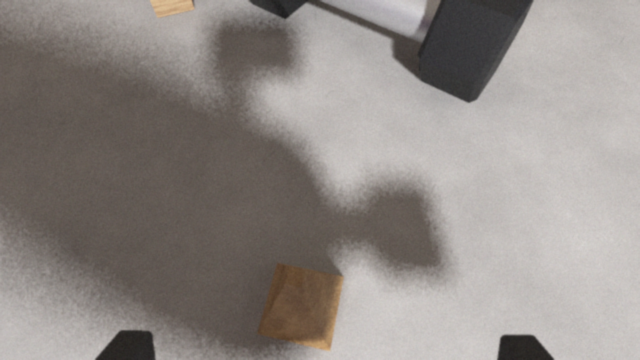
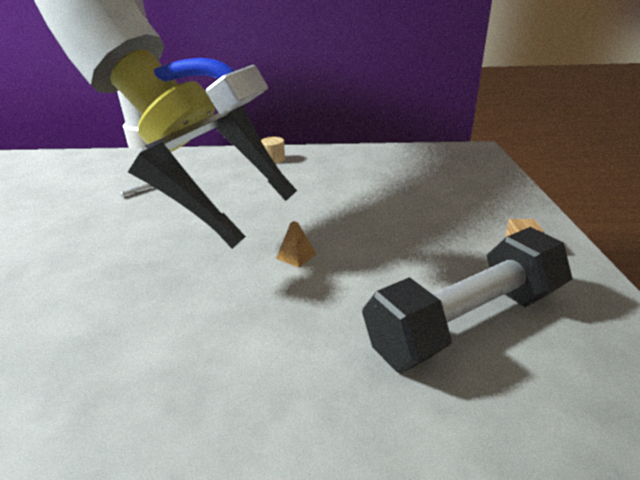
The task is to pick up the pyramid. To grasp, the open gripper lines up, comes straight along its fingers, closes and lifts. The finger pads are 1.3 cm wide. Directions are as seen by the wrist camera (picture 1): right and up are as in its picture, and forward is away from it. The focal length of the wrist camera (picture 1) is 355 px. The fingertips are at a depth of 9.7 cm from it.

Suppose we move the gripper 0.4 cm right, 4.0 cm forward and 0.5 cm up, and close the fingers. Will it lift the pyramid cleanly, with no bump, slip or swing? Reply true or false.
true

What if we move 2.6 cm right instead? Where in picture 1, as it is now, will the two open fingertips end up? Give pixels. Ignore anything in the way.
(248, 354) and (590, 359)

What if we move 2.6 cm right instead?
(248, 354) and (590, 359)
